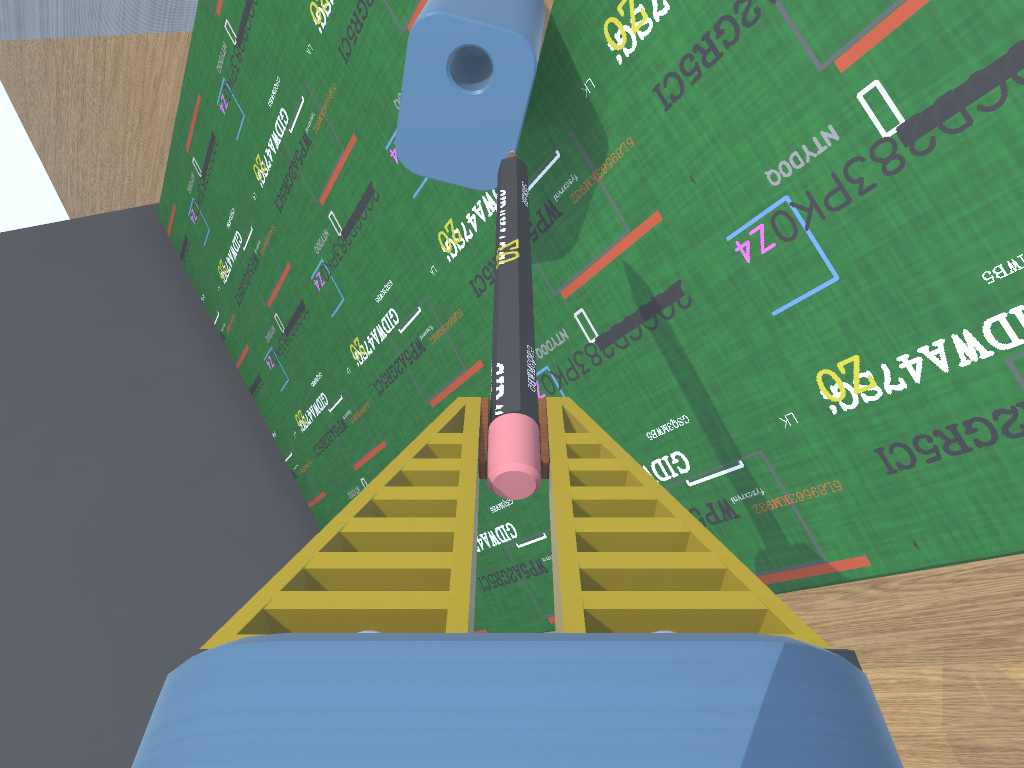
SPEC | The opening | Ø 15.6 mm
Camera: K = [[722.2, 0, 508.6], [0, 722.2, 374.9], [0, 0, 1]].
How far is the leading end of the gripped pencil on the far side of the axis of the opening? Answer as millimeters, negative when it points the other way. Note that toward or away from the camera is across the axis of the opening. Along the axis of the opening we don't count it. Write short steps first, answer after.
Leading end at [512, 152], opening at [470, 69]
Gap along the axis ≈ 32.0 mm
Pushed straight in, it lands at [519, 114]
Its miss has a component of 27.7 px away from the camera
Scale that way ≈ 2.77 px/mm
Offset = 27.7 / 2.77 = 10.0 mm
=> 10.0

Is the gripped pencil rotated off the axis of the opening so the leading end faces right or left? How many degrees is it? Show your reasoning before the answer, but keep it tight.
Leading end at [512, 152]
50 mm back along its center line: [512, 224]
If it were straight, that would be at [497, 229]
The difference has a component of 12.8 px right
At about 3.57 px/mm, that's 12.8 / 3.57 = 3.6 mm
Its tail end leans asin(3.6 / 50) = 4° that way, so its leading end points left
=> Left, 4°

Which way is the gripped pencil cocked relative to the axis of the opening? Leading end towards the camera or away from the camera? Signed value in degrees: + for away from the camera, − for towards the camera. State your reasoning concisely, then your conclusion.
Leading end at [512, 152]
50 mm back along its center line: [512, 224]
If it were straight, that would be at [497, 229]
The difference has a component of 8.4 px towards the camera
At about 3.14 px/mm, that's 8.4 / 3.14 = 2.7 mm
Its tail end leans asin(2.7 / 50) = 3° that way, so its leading end points away from the camera
=> 3
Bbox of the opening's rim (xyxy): [449, 47, 492, 91]
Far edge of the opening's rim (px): [465, 91]
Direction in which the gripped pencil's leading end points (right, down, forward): [0.00, -0.64, 0.77]
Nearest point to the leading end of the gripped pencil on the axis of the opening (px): [458, 104]
